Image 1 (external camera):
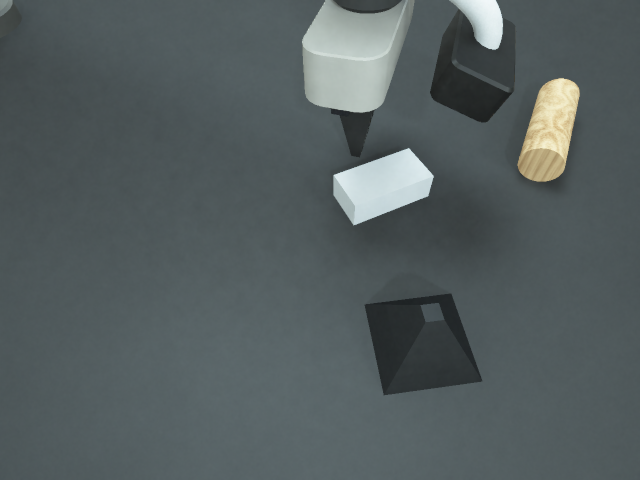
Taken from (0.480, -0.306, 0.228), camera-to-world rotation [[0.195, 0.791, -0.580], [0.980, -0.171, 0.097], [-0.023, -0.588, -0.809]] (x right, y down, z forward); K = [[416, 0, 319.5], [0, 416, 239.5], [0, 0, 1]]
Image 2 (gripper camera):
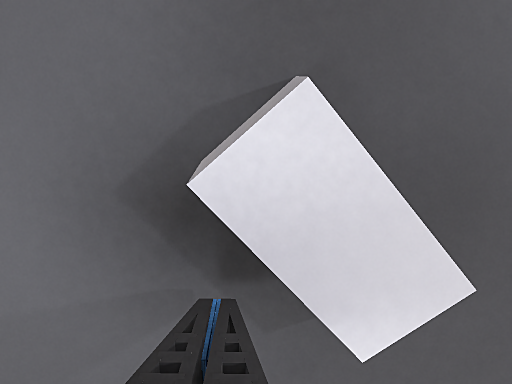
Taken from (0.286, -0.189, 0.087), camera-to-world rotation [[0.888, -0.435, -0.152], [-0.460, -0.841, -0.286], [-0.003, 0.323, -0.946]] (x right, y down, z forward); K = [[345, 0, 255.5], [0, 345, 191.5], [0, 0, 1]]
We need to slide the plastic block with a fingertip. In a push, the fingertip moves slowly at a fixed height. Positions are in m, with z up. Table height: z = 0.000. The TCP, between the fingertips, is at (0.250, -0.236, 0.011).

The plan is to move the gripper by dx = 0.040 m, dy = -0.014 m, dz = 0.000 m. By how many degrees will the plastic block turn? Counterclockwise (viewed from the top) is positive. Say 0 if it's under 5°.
30
